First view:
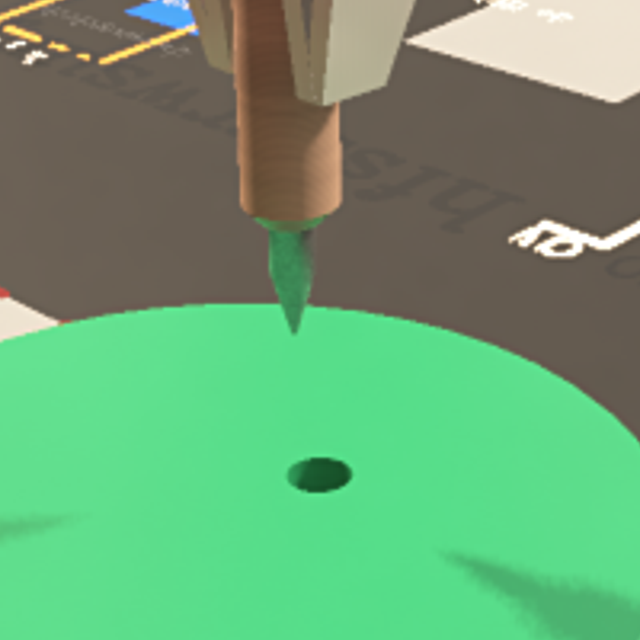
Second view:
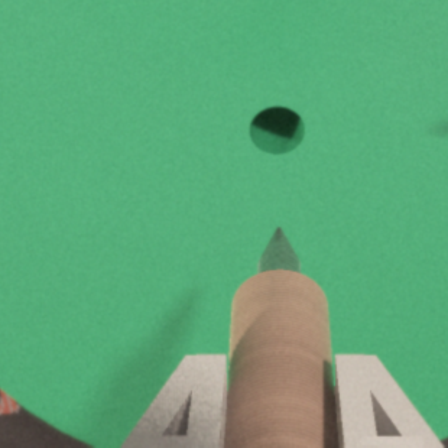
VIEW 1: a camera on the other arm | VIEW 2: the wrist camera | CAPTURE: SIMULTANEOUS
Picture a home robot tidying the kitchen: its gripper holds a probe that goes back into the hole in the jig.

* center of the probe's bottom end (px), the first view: (294, 332)
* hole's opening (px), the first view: (319, 474)
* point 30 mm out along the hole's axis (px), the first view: (311, 221)
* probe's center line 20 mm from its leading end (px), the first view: (289, 149)
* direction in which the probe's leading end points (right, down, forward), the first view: [0.07, 0.85, 0.52]
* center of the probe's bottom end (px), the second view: (278, 229)
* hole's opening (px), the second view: (277, 130)
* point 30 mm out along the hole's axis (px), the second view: (284, 276)
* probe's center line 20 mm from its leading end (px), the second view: (280, 344)
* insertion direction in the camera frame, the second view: [0.01, -0.44, 0.90]
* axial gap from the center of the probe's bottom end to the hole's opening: 18 mm
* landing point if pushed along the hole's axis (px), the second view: (275, 147)
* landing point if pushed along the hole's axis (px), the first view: (300, 482)
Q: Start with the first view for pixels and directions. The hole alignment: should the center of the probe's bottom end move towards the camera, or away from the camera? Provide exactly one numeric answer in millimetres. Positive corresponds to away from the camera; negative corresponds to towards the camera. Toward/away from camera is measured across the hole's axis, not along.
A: 1
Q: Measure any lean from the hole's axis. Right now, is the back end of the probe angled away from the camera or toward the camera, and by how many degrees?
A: Away from the camera, 2 degrees
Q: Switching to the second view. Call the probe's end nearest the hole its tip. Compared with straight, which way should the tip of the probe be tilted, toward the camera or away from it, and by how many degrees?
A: Toward the camera, 2°
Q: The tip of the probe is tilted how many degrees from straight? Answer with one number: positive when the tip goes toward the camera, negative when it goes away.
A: -2°
